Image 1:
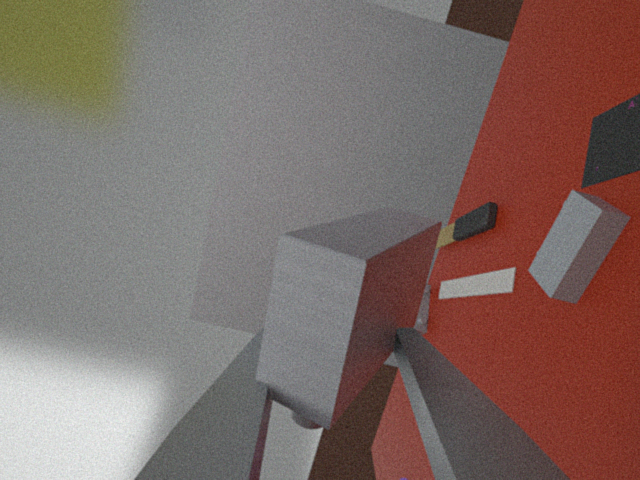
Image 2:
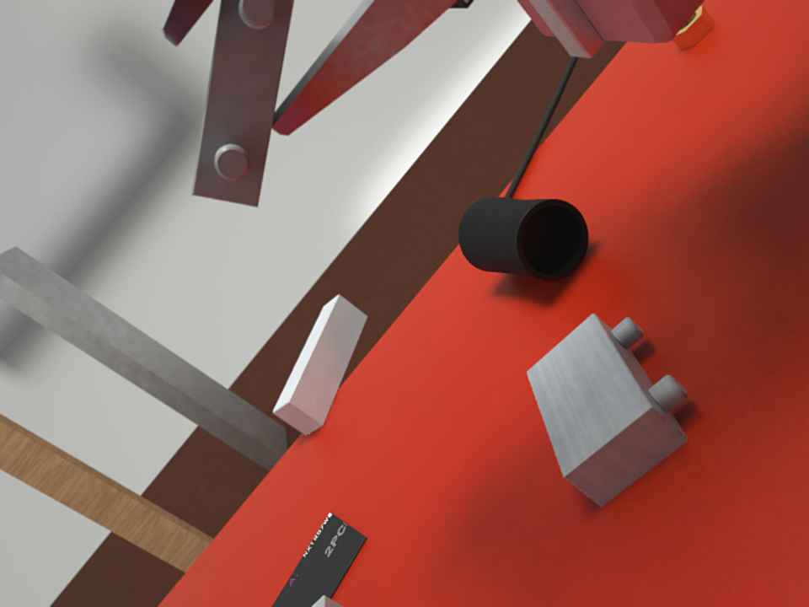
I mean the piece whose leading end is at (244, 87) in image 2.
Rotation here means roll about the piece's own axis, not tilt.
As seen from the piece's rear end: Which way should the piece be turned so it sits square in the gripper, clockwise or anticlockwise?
anticlockwise

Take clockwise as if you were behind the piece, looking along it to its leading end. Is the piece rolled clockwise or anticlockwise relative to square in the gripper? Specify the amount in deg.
clockwise, 28°
